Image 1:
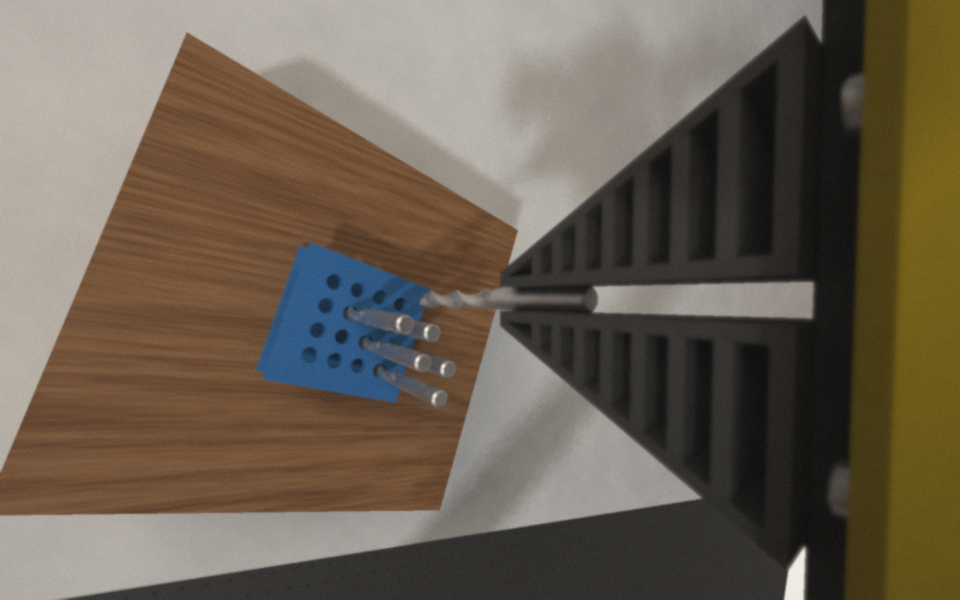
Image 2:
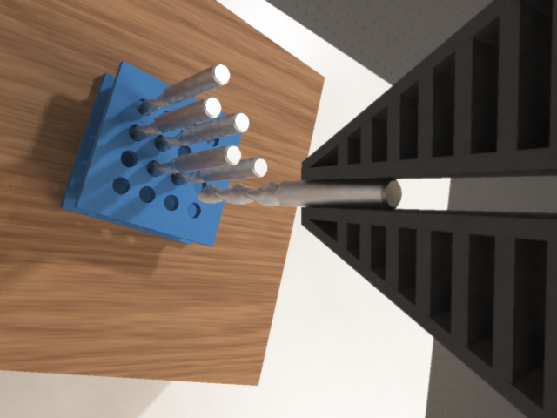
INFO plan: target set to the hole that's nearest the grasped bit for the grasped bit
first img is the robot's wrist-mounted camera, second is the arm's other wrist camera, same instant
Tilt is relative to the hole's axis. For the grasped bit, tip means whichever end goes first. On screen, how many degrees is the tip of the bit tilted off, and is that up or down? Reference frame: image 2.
2.0°, up

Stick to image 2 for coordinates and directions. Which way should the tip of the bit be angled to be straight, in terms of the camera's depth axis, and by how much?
Toward the camera, 1.9°

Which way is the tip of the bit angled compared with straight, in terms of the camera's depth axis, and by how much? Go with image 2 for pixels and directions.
Away from the camera, 1.9°

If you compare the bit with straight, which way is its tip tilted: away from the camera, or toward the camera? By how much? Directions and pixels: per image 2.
Away from the camera, 1.9 degrees

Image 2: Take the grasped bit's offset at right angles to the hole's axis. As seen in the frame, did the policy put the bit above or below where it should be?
Below

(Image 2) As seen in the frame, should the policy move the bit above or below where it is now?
Above
